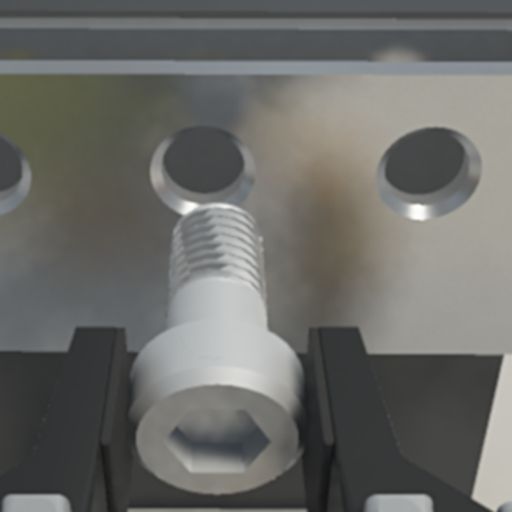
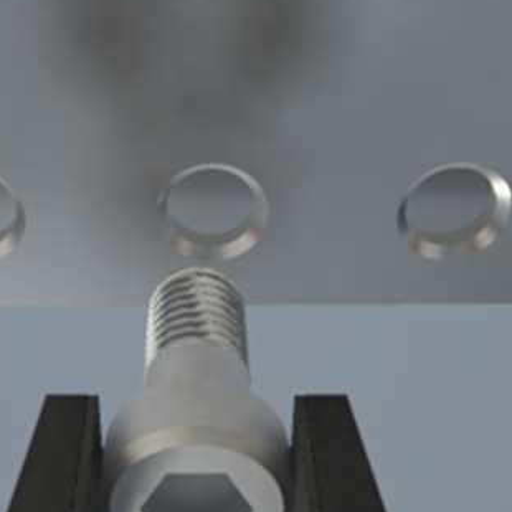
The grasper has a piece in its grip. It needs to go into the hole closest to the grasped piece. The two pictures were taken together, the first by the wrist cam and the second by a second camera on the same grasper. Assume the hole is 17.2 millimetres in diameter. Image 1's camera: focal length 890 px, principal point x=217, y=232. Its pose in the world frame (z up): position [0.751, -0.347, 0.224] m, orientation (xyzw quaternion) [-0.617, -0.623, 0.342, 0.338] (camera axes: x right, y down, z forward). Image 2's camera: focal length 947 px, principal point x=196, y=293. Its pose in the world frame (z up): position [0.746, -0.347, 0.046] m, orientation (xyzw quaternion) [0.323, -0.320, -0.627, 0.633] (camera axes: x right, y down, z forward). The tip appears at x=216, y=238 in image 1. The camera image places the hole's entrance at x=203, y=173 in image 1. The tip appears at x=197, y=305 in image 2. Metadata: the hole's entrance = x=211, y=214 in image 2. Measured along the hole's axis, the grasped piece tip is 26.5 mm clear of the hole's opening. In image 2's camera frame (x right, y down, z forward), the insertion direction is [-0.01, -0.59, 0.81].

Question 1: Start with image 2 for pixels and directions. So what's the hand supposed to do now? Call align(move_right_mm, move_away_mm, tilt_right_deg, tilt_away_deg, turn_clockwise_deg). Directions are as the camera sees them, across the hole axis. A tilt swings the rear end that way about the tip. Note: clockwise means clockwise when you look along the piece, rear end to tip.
align(3.1, -1.5, 1, 3, 0)
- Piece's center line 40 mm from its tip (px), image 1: x=217, y=407
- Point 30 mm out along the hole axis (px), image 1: x=198, y=256
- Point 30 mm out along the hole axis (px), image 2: x=216, y=310
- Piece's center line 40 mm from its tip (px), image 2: x=196, y=475
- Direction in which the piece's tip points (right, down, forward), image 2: [0.00, -0.54, 0.84]
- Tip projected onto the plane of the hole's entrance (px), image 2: x=195, y=221
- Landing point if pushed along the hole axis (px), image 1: x=218, y=166
